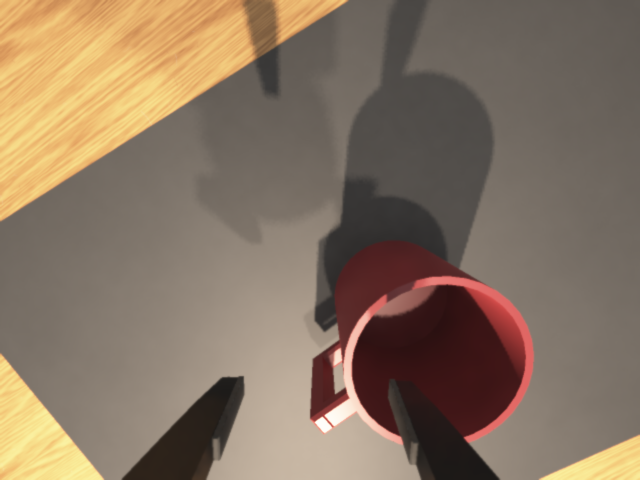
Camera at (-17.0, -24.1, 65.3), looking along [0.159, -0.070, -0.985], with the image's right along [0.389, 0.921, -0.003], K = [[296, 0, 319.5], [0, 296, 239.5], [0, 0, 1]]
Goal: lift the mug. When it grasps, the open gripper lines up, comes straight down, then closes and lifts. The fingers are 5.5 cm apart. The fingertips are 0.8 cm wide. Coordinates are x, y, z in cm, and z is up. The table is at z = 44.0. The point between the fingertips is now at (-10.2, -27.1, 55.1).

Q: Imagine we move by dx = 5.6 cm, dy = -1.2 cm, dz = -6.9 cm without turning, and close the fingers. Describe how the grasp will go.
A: A finger catches its edge, and pushes it aside.

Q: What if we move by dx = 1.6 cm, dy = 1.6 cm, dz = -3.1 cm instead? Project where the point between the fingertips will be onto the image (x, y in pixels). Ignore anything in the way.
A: (360, 359)

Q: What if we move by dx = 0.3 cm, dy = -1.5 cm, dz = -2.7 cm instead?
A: (290, 366)

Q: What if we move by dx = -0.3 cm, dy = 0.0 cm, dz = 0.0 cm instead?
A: (313, 378)

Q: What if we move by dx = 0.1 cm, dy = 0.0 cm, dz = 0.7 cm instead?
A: (317, 400)

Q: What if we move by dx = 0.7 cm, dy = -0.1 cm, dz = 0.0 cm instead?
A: (321, 403)

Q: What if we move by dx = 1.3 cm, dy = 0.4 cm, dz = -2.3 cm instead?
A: (335, 374)
